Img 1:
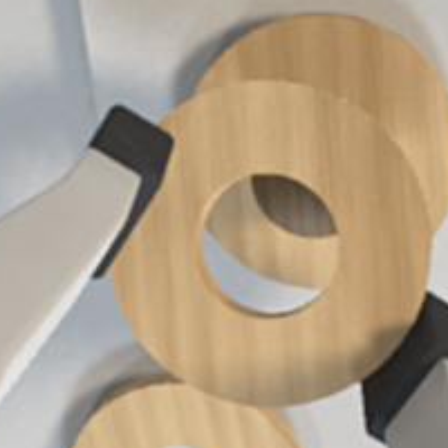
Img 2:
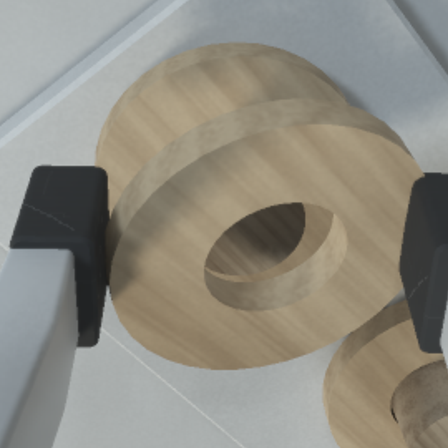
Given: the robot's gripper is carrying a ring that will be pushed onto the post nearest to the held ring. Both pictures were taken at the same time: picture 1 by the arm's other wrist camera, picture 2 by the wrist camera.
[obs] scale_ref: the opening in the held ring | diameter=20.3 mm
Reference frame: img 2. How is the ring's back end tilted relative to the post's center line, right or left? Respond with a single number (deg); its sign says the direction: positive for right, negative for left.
5
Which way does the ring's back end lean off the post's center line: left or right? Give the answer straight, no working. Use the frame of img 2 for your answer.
Right
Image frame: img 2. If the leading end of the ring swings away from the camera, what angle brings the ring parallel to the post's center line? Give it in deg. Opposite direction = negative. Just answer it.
11
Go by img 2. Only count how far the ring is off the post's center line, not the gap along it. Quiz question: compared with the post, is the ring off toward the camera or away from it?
Toward it
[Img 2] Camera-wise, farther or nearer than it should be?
Nearer
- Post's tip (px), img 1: (313, 178)
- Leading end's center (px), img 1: (272, 242)
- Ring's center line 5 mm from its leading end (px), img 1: (266, 245)
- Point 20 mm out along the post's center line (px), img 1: (300, 215)
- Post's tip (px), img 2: (244, 226)
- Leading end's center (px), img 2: (264, 230)
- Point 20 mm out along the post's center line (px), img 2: (266, 309)
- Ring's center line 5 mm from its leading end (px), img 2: (275, 255)
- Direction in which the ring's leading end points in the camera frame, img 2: [-0.26, -0.63, 0.74]
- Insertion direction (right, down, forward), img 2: [-0.13, -0.51, 0.85]
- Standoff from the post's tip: 12.6 mm
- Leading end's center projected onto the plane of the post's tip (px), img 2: (250, 182)
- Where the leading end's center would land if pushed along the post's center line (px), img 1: (281, 217)
